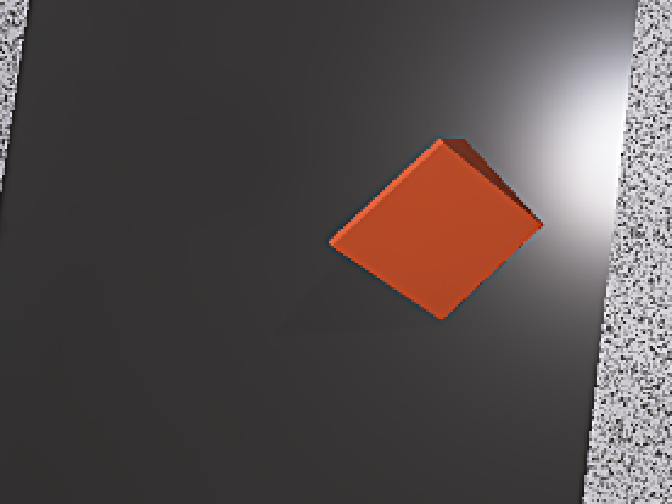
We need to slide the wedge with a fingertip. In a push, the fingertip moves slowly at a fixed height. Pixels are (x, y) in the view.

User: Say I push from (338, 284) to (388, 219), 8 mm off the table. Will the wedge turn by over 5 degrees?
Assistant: Yes.
